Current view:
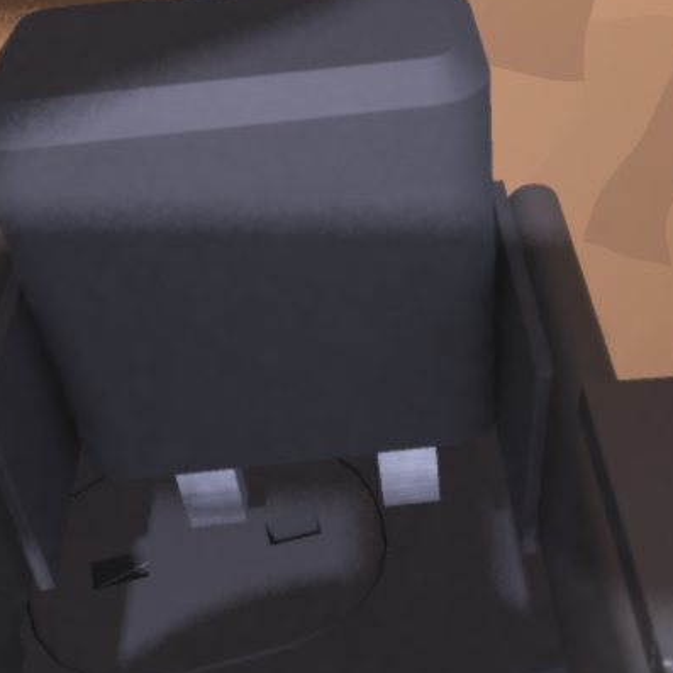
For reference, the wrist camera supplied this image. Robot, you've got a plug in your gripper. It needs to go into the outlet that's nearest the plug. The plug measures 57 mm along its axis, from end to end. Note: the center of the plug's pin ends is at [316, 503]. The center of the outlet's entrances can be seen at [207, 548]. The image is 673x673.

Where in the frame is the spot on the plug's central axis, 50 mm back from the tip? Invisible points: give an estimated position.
[240, 110]

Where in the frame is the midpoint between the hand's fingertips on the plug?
[279, 286]

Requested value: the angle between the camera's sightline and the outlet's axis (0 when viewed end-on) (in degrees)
42 degrees

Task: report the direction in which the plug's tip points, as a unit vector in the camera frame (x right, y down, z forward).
[0.08, 0.75, 0.66]

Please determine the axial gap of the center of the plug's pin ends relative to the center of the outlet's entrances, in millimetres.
12.6 mm

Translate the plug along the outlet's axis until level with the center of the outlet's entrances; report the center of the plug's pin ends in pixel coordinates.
[324, 573]

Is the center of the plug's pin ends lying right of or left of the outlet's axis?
right

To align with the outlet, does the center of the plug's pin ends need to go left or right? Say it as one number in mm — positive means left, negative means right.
+13.6

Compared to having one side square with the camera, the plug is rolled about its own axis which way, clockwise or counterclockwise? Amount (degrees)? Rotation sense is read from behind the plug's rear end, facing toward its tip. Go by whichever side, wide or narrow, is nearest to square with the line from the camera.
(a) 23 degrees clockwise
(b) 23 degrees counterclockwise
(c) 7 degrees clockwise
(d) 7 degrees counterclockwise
c

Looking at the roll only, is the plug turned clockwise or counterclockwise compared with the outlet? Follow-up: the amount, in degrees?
clockwise, 13 degrees

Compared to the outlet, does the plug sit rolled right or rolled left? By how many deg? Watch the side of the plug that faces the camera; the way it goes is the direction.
left, 13 degrees

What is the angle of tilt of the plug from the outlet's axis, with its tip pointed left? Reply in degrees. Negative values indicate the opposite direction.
-3

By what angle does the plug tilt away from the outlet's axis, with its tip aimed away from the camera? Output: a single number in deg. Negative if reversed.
0

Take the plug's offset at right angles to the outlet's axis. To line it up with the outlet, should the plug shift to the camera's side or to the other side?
the other side

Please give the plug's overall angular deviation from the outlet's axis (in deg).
3 degrees
